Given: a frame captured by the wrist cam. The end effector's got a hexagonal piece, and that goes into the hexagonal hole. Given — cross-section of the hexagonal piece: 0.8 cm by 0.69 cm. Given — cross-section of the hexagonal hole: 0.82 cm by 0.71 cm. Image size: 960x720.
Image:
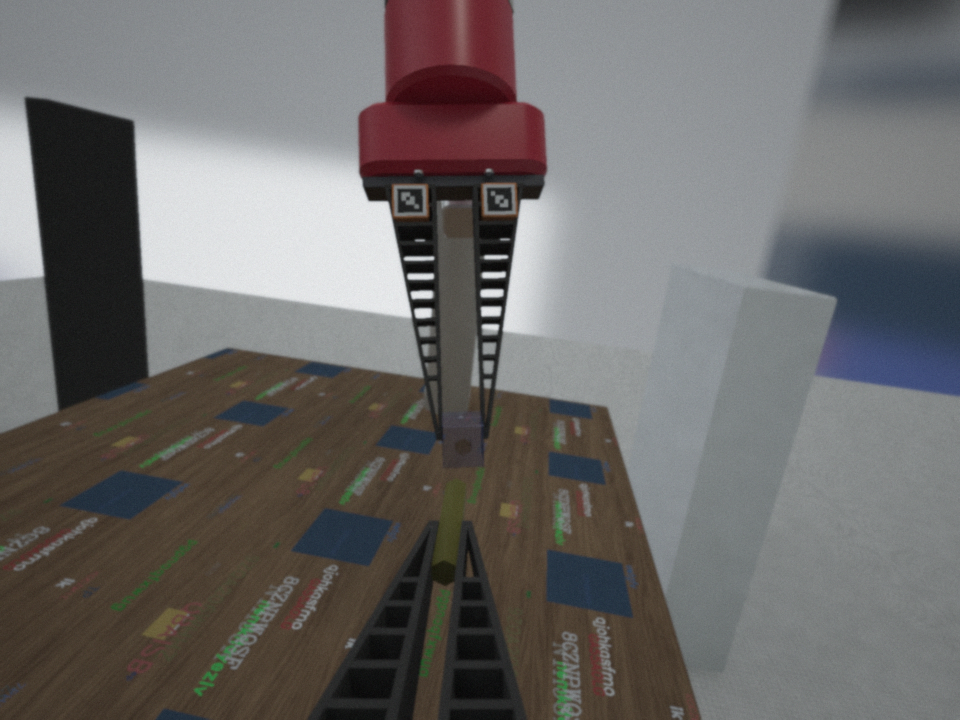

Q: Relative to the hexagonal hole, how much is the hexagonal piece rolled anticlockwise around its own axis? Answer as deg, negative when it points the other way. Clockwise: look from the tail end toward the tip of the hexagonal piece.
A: 0
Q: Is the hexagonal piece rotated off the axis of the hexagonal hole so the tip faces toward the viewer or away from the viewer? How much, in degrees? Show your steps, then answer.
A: Tip at (456, 488)
30 mm back along its center line: (449, 537)
If it were straight, that would be at (457, 532)
The difference has a component of 5.3 px away from the viewer
At about 3.14 px/mm, that's 5.3 / 3.14 = 1.7 mm
Its tail end leans asin(1.7 / 30) = 3° that way, so its tip points toward the viewer
Final answer: 3° toward
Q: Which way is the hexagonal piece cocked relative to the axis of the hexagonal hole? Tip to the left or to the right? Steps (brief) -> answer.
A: Tip at (456, 488)
30 mm back along its center line: (449, 537)
If it were straight, that would be at (457, 532)
The difference has a component of 8.7 px to the left
At about 3.42 px/mm, that's 8.7 / 3.42 = 2.5 mm
Its tail end leans asin(2.5 / 30) = 5° that way, so its tip points to the right
Final answer: Right
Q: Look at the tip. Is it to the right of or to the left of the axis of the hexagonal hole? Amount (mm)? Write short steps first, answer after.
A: Tip at (456, 488), hexagonal hole at (463, 447)
Gap along the axis ≈ 47.4 mm
Pushed straight in, it lands at (454, 442)
Its miss has a component of 8.1 px to the left
Scale that way ≈ 2.27 px/mm
Offset = 8.1 / 2.27 = 3.6 mm
Final answer: 3.6 mm left
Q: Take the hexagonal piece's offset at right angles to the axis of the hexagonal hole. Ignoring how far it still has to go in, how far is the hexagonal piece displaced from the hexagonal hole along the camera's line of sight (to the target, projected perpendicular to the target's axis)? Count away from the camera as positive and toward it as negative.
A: -2.3 mm
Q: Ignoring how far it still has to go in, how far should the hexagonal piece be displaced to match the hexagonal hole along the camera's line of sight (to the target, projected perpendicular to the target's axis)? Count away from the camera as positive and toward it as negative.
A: +2.3 mm
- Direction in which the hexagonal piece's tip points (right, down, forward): [0.02, -0.24, 0.97]
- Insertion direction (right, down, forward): [-0.06, -0.18, 0.98]
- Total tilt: 6°
